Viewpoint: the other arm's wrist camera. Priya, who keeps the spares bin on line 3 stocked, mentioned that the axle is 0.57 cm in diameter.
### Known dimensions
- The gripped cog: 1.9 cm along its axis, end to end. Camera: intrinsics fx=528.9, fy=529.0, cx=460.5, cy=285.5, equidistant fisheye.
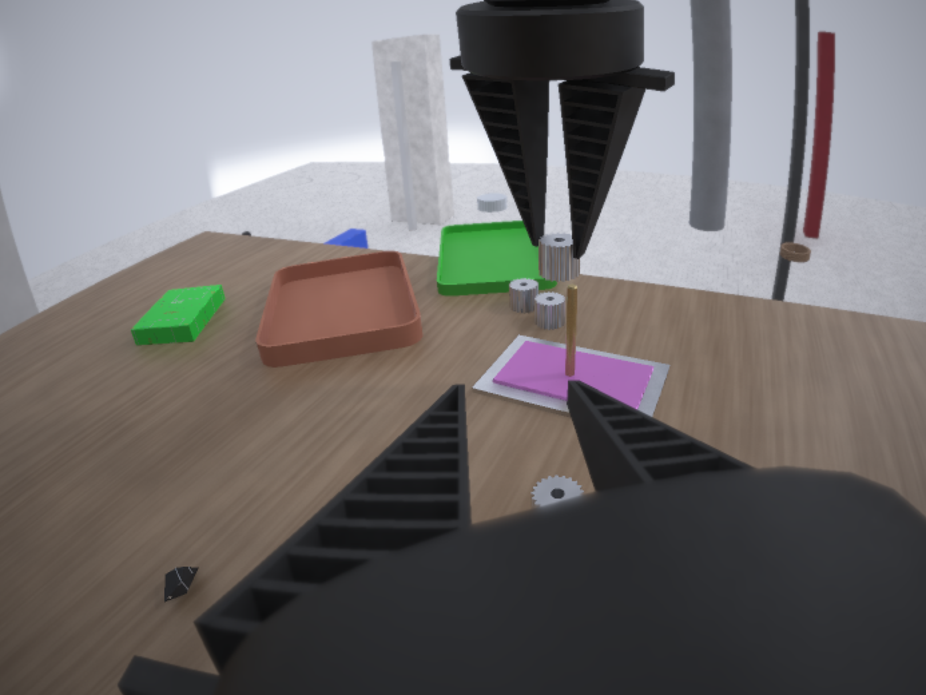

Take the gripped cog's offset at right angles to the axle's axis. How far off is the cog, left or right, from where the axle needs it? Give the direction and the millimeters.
7.0 mm left
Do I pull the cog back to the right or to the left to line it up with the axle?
right
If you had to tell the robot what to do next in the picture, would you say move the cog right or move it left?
I'd say move it right.
